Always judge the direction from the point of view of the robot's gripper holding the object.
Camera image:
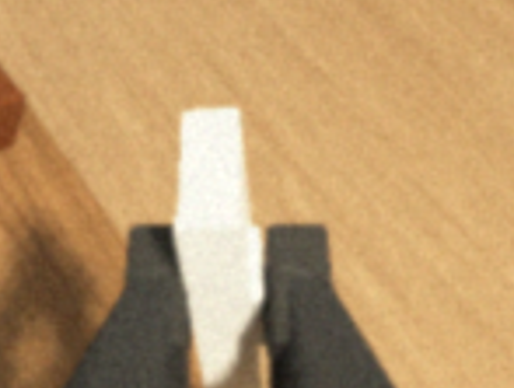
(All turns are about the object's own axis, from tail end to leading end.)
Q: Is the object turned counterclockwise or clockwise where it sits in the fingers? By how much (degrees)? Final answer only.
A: counterclockwise, 5.1 degrees

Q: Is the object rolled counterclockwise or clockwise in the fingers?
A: counterclockwise
